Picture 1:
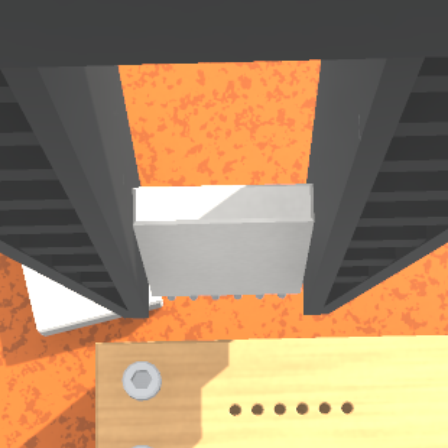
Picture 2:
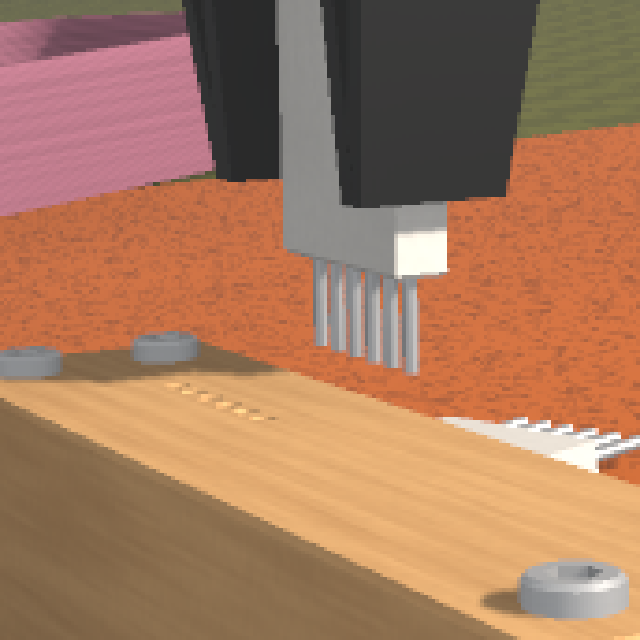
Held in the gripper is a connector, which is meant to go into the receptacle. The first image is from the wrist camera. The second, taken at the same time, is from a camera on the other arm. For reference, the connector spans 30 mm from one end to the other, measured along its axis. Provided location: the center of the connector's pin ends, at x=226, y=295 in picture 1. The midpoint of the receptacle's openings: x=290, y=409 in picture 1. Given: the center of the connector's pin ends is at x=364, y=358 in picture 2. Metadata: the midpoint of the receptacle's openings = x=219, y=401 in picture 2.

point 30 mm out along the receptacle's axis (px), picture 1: x=302, y=349
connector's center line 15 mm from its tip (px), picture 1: x=225, y=255
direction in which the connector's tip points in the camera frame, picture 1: [0.03, 0.15, 0.99]
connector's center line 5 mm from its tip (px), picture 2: x=362, y=281
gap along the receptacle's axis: 0.2 mm
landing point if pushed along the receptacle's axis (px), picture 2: x=364, y=361
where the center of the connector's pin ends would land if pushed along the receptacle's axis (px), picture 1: x=226, y=296
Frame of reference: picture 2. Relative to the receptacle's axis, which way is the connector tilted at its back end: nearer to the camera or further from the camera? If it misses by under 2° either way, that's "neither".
neither
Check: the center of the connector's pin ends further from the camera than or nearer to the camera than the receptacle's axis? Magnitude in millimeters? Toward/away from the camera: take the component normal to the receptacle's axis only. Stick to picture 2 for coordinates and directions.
12.1 mm further
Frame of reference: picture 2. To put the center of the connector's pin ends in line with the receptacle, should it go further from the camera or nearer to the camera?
nearer
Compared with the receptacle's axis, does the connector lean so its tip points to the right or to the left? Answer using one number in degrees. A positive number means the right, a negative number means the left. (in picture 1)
-1
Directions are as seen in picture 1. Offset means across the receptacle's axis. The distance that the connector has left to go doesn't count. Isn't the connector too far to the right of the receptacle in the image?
No
